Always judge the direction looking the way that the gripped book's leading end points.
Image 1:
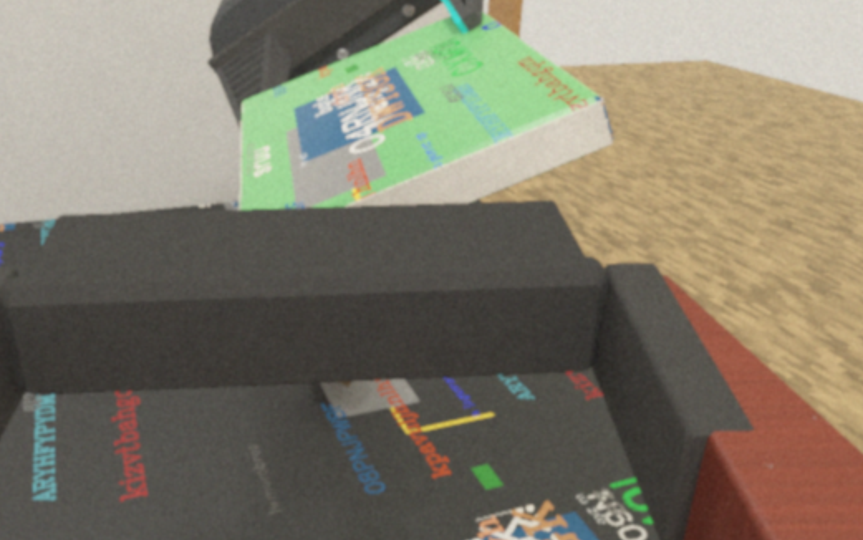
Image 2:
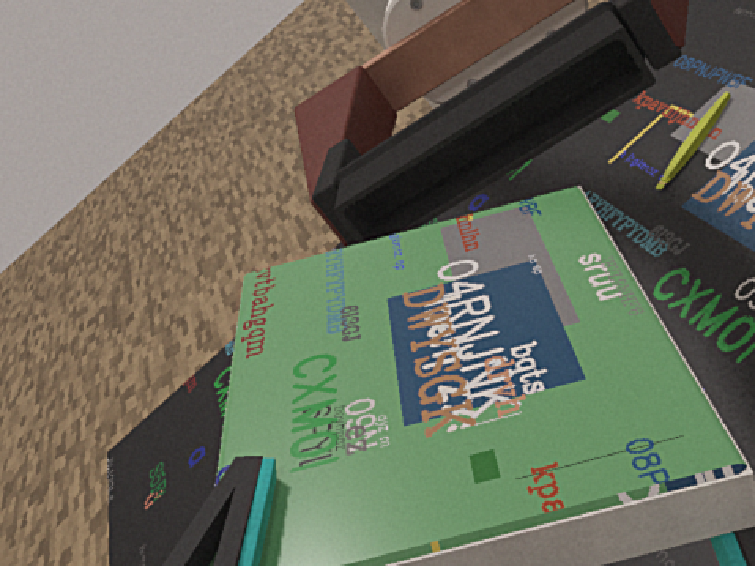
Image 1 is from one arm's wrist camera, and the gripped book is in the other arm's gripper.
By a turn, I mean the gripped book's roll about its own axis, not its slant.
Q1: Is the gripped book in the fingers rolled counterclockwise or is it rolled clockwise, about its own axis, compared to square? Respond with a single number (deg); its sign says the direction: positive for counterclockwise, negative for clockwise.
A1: 14

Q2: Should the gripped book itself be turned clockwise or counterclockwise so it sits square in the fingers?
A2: Clockwise

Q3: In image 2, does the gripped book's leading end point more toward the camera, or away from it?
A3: Away

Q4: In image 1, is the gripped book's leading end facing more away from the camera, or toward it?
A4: Toward
